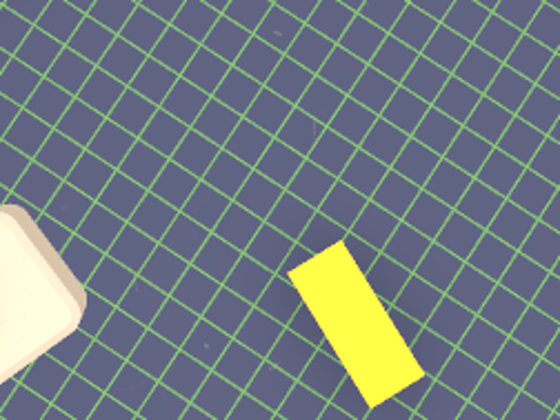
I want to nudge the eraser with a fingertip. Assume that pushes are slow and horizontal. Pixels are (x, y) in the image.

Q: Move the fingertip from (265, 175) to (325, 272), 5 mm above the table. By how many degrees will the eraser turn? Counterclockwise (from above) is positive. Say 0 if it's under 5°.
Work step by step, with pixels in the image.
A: In the image, it goes mostly down.
The center of mass is at (355, 323).
The push's line passes through the center of mass.
Pushing down, through the center of mass, slides it with almost no turn.
Answer: 0
